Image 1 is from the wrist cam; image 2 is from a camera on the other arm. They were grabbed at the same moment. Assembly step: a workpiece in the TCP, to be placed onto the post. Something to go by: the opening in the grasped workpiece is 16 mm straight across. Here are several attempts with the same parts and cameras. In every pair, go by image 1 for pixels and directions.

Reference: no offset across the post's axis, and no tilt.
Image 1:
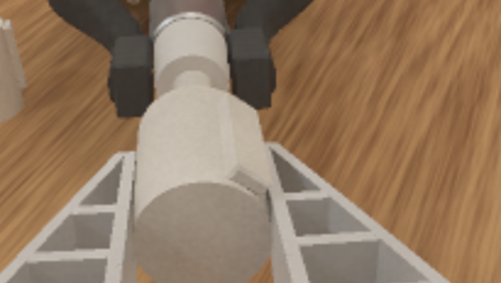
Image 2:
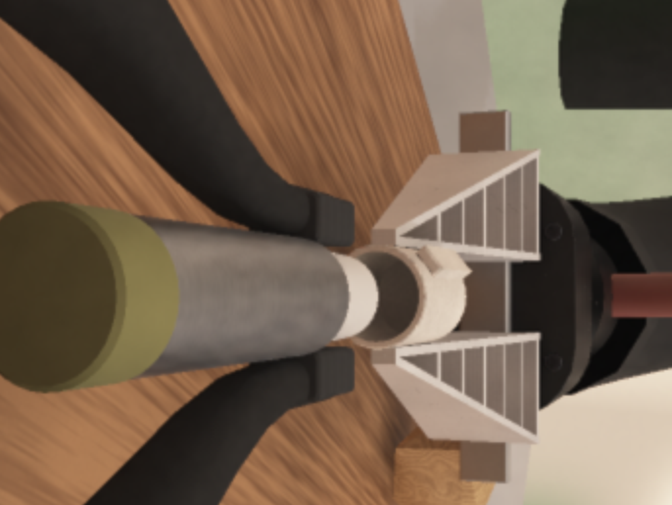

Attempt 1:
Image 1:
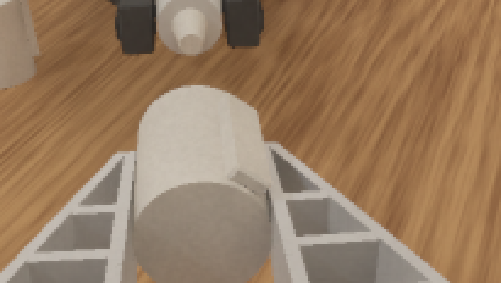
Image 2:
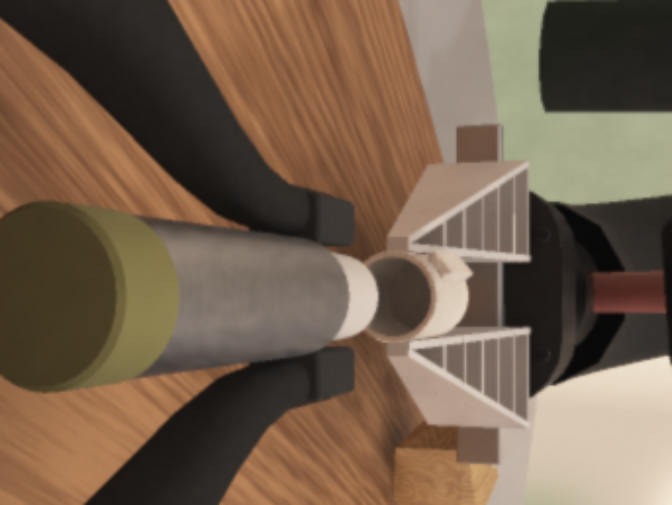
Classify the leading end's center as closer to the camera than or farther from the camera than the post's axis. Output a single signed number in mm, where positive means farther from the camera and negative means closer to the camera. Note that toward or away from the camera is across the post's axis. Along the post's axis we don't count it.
+4.5
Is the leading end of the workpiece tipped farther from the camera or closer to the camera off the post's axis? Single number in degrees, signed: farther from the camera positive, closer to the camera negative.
-1.5
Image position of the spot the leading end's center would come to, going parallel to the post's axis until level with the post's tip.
(192, 66)
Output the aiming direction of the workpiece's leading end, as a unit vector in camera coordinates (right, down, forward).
[-0.01, -0.54, 0.84]

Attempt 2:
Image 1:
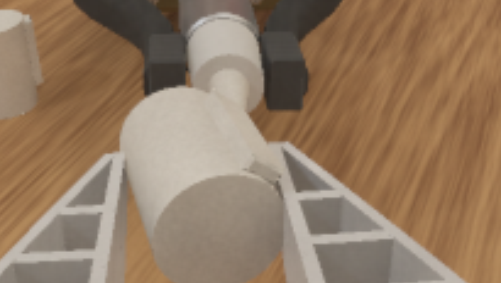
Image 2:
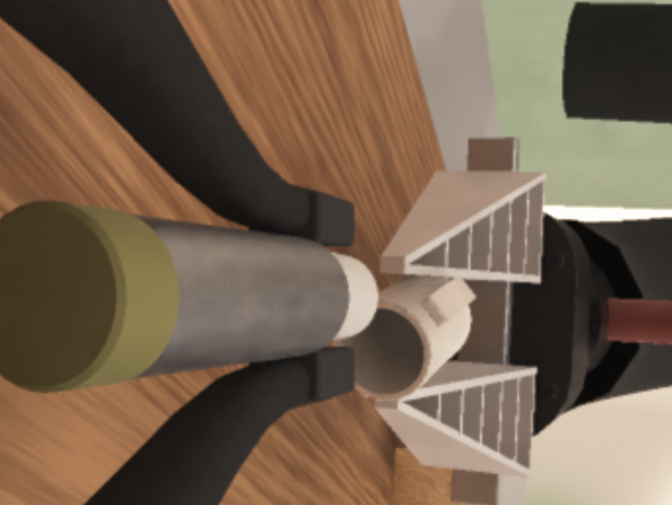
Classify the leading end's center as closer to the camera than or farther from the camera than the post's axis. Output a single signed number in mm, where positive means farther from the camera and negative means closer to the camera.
-1.1
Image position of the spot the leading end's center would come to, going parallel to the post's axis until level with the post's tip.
(175, 113)
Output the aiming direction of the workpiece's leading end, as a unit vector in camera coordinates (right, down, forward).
[-0.21, -0.51, 0.84]

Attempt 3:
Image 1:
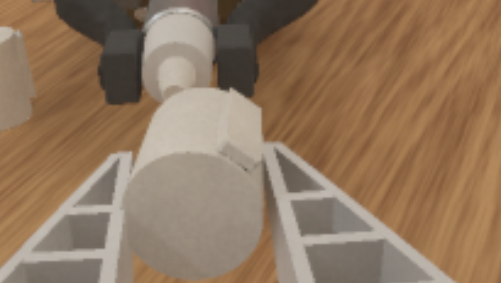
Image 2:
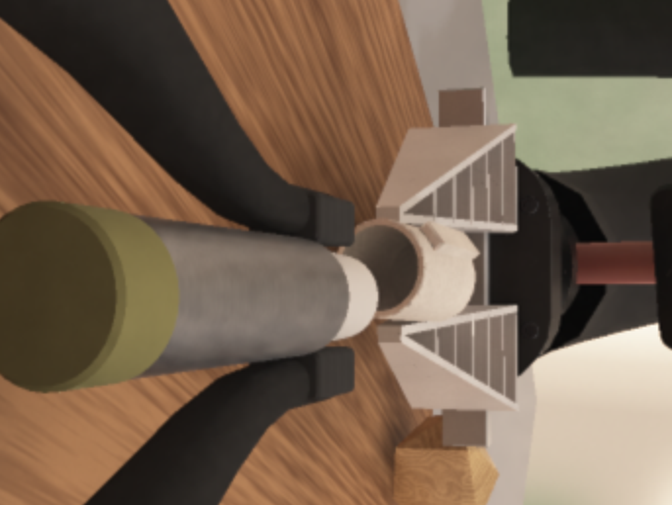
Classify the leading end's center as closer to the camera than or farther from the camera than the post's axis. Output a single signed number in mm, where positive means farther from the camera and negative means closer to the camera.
+1.6
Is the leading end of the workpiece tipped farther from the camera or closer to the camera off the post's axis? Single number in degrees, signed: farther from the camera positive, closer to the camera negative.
+4.7
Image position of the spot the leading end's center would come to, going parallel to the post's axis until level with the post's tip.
(204, 106)
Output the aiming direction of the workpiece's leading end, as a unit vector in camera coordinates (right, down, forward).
[0.09, -0.41, 0.91]
